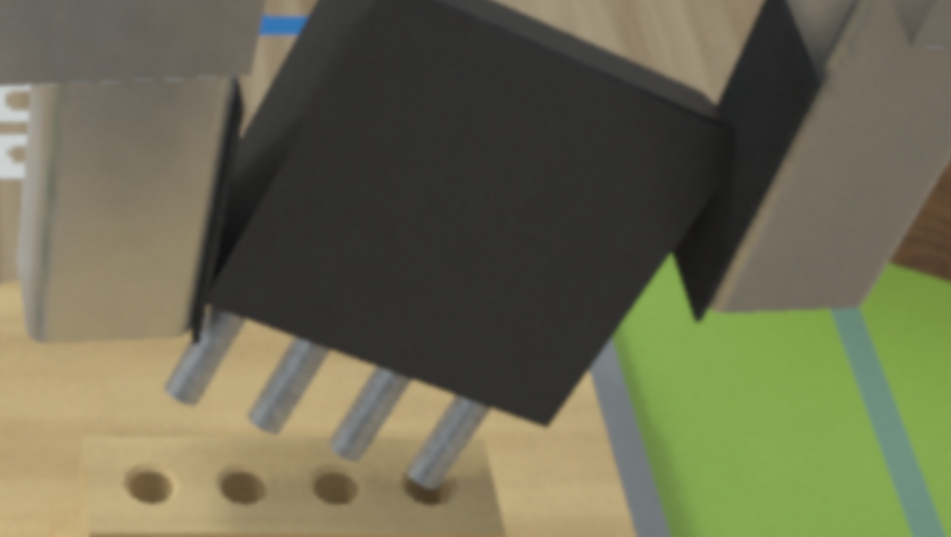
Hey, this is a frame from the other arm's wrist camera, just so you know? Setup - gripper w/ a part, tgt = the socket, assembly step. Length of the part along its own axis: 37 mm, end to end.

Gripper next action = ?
Swing the part's rear end 18° left and 23° toward the camera, pivoting on its lower end. Turn it 3° clockwise, as seen from its rear end. Then guide it straight in.
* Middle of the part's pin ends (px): (304, 437)
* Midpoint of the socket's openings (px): (290, 484)
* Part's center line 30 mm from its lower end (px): (503, 120)
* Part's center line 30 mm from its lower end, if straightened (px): (371, 150)
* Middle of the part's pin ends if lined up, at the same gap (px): (301, 437)
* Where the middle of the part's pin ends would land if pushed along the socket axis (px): (293, 484)
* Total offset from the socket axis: 0.2 mm
